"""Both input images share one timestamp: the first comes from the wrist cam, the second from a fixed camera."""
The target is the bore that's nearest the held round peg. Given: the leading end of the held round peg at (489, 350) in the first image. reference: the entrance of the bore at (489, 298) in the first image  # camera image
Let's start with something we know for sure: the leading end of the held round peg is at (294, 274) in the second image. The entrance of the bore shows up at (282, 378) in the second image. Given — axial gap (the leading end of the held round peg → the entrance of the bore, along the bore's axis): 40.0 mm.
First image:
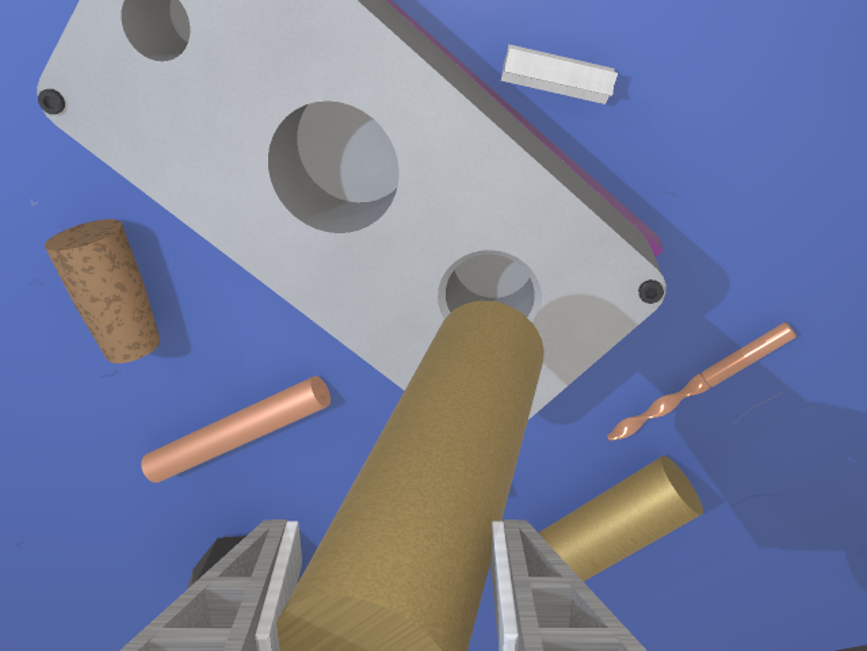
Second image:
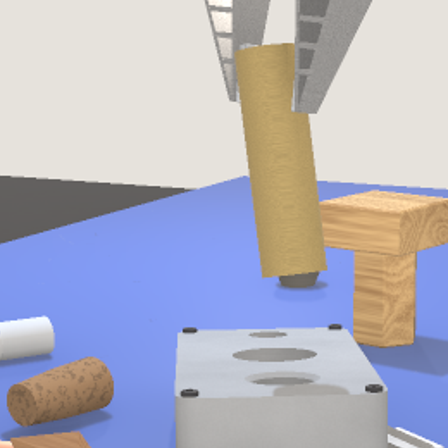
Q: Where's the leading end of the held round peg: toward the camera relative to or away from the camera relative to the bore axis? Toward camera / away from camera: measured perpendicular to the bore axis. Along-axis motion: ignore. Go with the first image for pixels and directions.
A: Toward
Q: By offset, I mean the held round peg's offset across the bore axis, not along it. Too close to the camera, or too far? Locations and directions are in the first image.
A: Too close.
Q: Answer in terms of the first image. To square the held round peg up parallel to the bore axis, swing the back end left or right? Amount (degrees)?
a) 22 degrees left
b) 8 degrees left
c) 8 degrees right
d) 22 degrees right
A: c
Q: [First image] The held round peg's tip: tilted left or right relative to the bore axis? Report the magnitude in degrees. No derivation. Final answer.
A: Right, 8 degrees
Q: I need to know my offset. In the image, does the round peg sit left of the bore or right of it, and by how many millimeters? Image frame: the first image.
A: Right of it, 1.3 mm
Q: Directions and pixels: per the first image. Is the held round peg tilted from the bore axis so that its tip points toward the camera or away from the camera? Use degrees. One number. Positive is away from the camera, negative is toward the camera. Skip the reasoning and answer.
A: -1
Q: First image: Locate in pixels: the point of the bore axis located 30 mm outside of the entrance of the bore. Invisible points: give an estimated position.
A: (483, 350)
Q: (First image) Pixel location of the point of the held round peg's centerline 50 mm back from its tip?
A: (433, 489)
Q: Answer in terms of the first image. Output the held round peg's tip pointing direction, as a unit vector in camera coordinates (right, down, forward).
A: [0.26, -0.45, 0.85]
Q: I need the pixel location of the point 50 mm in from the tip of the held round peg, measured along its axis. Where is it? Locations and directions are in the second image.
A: (278, 143)
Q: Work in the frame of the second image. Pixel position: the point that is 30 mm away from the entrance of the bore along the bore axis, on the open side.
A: (281, 301)
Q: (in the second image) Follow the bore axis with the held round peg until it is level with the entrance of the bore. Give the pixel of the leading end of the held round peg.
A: (296, 376)
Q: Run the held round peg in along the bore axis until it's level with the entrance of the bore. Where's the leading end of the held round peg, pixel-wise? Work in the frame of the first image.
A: (495, 280)
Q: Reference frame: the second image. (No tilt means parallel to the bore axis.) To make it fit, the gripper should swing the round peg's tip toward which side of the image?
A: Left
